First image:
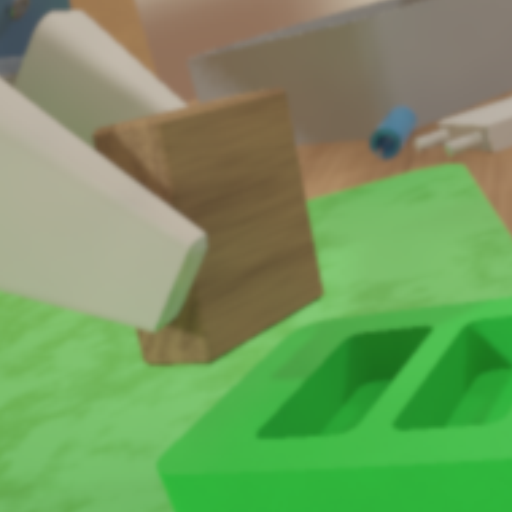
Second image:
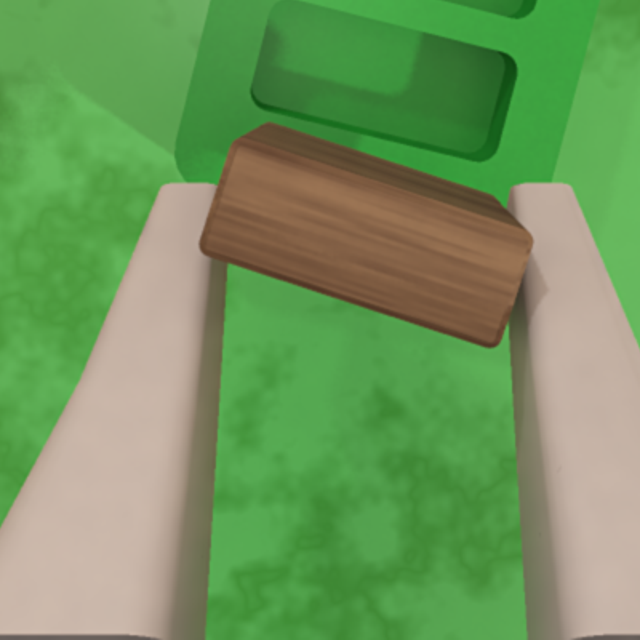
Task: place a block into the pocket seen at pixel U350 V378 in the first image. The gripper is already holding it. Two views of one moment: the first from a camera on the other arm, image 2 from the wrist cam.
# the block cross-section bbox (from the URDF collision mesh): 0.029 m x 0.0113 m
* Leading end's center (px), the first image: (239, 330)
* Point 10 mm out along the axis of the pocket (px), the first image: (328, 307)
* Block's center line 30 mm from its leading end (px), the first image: (193, 108)
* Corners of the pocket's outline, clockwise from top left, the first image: (349, 333), (438, 323), (351, 434), (248, 440)
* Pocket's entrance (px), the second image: (385, 81)
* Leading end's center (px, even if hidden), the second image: (366, 203)
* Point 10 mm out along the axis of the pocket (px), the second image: (394, 88)
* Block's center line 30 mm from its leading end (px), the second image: (366, 243)
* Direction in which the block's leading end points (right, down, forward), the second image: [0.00, -0.01, 1.00]
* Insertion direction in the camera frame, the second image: [-0.08, -0.08, 0.99]
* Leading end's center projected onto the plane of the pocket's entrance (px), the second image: (360, 190)
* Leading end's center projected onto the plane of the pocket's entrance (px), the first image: (258, 387)
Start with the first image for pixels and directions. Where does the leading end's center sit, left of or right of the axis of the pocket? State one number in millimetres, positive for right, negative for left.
-12.0
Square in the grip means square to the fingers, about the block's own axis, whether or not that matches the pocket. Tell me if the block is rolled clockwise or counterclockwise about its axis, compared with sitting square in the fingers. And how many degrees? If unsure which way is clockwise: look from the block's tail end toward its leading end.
Clockwise, 18 degrees
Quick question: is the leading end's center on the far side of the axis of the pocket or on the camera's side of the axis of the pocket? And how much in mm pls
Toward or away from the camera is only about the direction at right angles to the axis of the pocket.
Far side, 7.2 mm
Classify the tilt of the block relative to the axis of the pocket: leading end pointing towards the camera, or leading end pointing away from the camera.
Towards
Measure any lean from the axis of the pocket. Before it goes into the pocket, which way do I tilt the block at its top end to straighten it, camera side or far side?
Camera side
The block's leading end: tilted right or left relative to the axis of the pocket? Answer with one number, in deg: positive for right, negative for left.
-5
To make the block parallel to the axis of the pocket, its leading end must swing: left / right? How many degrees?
Right, 5 degrees
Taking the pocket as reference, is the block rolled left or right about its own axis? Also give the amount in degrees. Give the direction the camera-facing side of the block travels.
Left, 4 degrees
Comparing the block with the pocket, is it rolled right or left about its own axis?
Left
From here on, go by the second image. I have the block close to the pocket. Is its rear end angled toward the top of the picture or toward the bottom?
Top
